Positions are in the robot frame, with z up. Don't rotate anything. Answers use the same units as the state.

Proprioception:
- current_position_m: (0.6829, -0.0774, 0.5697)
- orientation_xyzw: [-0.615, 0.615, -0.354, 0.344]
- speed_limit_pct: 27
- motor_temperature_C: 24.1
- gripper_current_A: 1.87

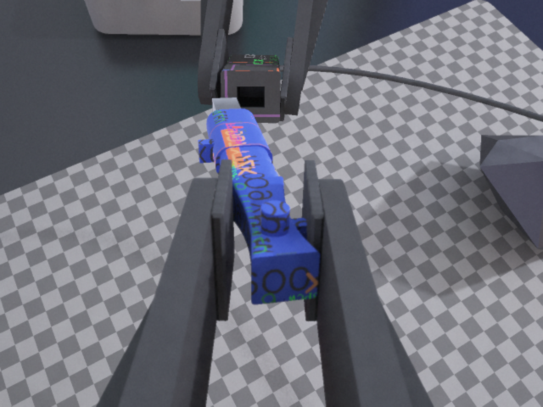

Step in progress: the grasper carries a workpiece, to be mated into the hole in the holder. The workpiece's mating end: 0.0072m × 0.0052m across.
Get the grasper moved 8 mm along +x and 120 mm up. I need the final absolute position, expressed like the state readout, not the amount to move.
(0.6909, -0.0774, 0.6897)
